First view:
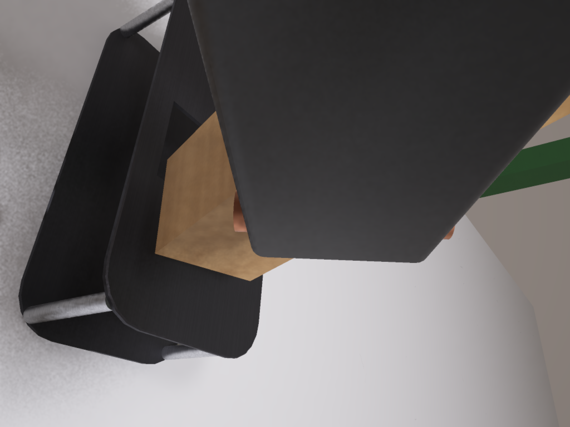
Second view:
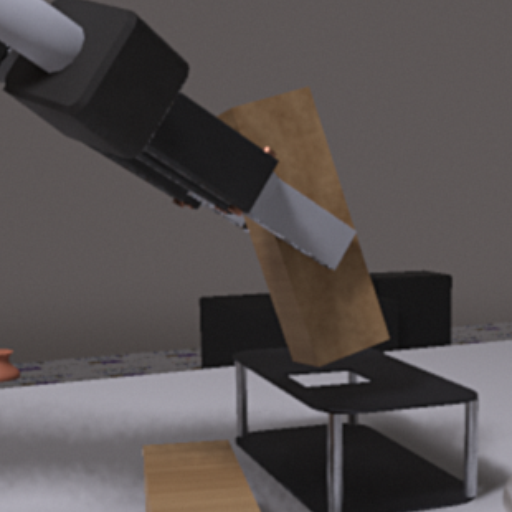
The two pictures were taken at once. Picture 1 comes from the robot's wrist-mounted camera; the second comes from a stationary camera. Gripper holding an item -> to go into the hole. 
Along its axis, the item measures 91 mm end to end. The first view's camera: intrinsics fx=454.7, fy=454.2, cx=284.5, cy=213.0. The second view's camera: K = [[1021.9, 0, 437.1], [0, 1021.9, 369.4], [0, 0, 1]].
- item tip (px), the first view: (209, 220)
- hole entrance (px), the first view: (197, 160)
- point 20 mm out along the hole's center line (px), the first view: (245, 142)
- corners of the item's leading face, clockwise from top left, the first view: (167, 159), (251, 195), (250, 281), (154, 253)
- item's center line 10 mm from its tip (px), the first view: (230, 205)
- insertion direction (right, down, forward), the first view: [-0.84, 0.21, 0.50]
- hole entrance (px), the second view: (328, 376)
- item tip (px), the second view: (340, 350)
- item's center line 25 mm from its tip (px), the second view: (318, 284)
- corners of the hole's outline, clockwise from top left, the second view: (282, 372), (349, 367), (376, 380), (306, 386)
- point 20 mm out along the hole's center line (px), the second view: (328, 326)
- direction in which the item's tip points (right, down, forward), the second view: [0.29, 0.93, 0.22]
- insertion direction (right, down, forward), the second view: [-0.01, 0.98, 0.19]
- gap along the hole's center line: 16 mm
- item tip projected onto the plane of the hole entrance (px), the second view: (340, 392)
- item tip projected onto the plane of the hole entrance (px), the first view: (168, 231)
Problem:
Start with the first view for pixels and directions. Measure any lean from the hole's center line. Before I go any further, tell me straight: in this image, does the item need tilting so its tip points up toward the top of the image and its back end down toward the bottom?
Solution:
Yes
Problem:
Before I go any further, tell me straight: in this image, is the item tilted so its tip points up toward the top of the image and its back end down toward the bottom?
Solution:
No
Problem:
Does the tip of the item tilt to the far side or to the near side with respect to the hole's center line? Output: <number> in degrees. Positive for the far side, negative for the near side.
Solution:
+9
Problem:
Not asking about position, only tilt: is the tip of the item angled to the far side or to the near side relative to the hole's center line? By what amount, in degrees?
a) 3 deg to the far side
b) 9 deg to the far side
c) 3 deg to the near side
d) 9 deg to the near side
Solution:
b
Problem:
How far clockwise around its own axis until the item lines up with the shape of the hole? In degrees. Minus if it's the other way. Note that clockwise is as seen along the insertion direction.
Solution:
+1
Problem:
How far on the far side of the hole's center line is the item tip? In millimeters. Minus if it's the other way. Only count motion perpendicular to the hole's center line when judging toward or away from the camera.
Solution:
-23
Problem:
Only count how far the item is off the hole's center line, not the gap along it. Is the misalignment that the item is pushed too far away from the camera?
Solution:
No
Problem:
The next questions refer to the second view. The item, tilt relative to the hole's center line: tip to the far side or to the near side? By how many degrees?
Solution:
1 deg to the far side
